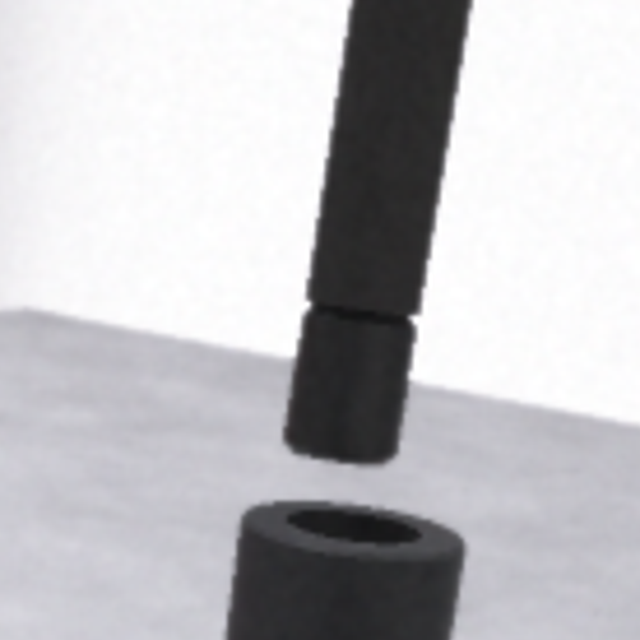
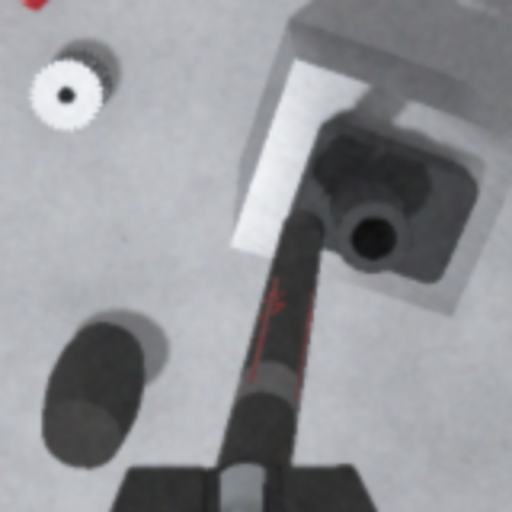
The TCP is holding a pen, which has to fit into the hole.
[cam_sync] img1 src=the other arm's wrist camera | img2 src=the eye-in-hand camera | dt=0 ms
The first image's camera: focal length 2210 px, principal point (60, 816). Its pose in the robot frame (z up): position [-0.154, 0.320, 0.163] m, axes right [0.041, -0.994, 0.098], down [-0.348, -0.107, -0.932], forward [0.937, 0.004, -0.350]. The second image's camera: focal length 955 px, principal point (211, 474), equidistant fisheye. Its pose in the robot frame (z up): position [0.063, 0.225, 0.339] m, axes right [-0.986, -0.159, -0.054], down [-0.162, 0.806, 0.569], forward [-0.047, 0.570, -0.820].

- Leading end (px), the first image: (337, 458)
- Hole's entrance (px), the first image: (353, 526)
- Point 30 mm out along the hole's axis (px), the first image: (410, 144)
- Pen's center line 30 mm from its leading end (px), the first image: (394, 106)
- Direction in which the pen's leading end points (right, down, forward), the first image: [-0.13, 0.96, 0.25]
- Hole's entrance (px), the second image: (373, 238)
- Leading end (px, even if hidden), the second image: (303, 229)
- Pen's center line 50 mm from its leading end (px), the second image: (286, 309)
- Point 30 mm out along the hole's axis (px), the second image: (387, 289)
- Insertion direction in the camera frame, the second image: [0.05, -0.57, 0.82]
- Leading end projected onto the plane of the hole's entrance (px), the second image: (302, 226)
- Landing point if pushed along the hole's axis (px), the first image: (334, 482)
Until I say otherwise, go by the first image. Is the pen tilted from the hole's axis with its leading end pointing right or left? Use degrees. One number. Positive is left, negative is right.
1
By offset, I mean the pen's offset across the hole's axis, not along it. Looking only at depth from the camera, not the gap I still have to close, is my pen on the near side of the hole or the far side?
It's on the far side.
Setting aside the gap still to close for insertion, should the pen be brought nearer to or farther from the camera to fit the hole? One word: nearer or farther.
nearer
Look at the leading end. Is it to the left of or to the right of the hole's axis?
Left
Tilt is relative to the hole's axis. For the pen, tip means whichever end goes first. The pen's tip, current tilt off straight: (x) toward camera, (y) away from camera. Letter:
x
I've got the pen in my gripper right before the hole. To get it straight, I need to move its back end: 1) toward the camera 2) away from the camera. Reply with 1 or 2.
1
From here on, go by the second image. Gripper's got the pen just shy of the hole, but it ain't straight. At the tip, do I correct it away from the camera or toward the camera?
Toward
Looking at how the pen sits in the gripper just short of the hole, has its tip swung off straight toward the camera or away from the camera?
Its tip has swung 4° away from the camera.
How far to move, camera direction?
6.3 mm away from the camera.
